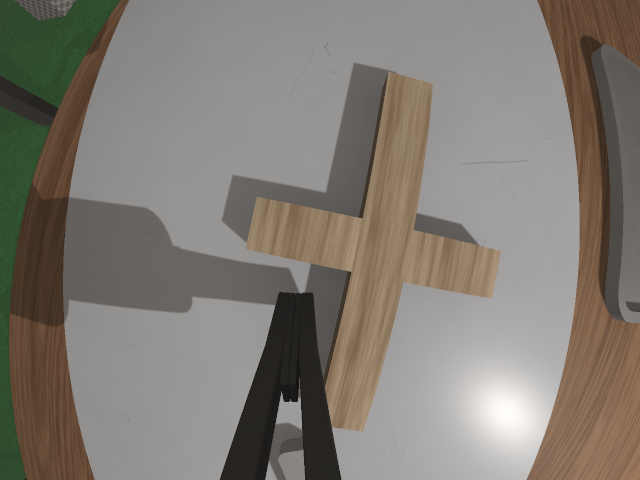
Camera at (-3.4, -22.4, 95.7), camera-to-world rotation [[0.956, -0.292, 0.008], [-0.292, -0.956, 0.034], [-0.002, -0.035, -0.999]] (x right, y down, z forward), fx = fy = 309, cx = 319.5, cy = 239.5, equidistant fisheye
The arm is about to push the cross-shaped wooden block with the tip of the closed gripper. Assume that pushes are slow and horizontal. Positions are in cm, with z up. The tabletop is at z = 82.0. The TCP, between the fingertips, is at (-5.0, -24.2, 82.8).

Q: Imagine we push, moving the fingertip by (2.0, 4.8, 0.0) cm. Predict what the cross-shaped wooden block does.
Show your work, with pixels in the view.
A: The push goes from (296, 303) to (309, 181).
In the view, it goes mostly up.
The center of mass is at (379, 250).
The push's line passes left of the center of mass.
Pushing up, left of the center of mass, turns it clockwise.
Answer: It slides, and turns clockwise by about 30° (seen from above).
